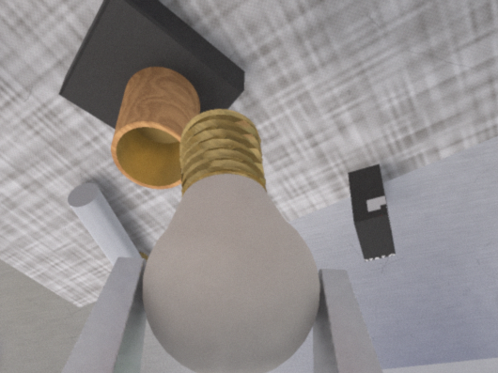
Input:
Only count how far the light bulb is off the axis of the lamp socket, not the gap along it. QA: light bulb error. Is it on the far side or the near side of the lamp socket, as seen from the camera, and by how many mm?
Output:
Near side, 26.5 mm

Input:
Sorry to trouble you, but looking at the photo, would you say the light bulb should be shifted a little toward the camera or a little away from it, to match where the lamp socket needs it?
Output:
away

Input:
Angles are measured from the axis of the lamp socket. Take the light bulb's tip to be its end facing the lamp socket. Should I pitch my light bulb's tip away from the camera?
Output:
Yes.

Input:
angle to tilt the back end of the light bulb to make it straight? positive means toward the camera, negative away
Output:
+4°

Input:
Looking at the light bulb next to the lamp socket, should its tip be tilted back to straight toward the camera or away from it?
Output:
Its tip should be tilted back away from the camera.

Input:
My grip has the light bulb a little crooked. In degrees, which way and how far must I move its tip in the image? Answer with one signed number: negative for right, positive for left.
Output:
-7°

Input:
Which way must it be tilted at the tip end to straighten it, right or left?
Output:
right

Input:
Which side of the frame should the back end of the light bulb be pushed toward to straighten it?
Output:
Left

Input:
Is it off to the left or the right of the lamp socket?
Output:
right

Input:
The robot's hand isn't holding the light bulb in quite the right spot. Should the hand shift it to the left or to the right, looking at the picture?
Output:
It should shift it to the left.

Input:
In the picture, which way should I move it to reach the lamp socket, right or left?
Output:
left
